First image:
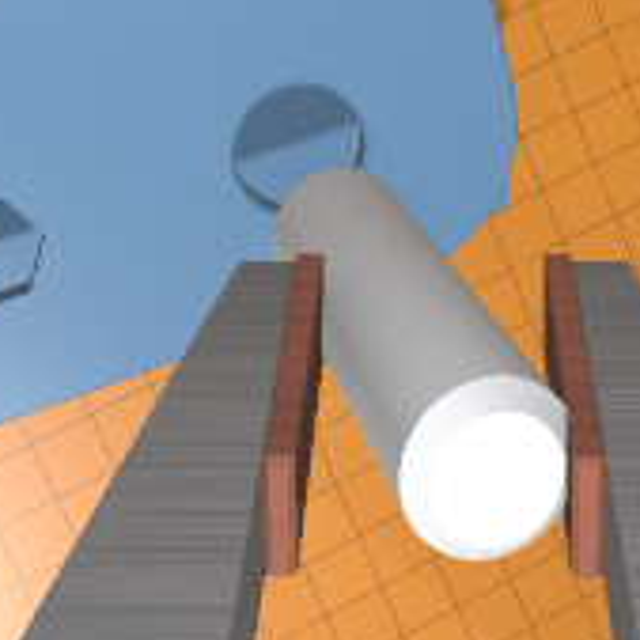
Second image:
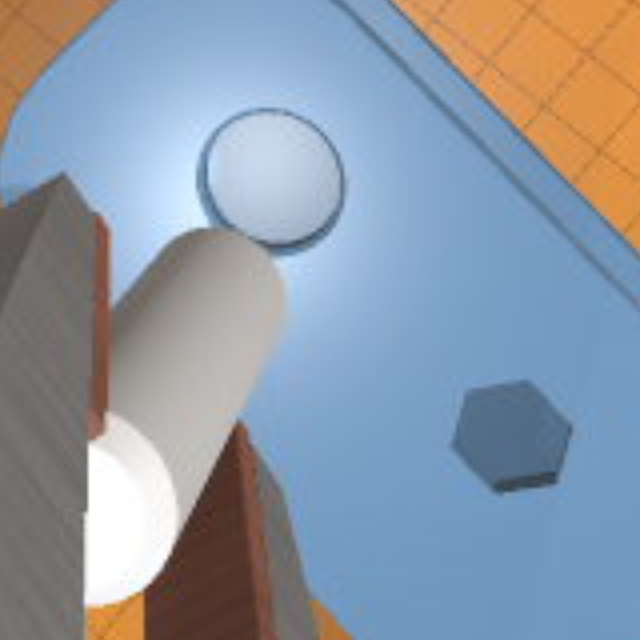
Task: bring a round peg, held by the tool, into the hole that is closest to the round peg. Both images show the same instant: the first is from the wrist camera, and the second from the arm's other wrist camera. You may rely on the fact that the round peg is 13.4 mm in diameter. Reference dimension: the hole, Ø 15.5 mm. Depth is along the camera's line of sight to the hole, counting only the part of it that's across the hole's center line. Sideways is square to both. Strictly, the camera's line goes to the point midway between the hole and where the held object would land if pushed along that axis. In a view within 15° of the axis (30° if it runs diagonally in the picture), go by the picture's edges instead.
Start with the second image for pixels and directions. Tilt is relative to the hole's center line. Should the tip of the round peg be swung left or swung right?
It should be swung left.
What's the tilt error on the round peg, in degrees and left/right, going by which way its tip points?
2° right
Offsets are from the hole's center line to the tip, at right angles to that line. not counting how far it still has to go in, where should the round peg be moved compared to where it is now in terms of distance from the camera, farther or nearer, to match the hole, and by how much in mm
nearer, 2.3 mm
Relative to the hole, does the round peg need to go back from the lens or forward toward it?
Forward toward the lens, 2.3 mm.
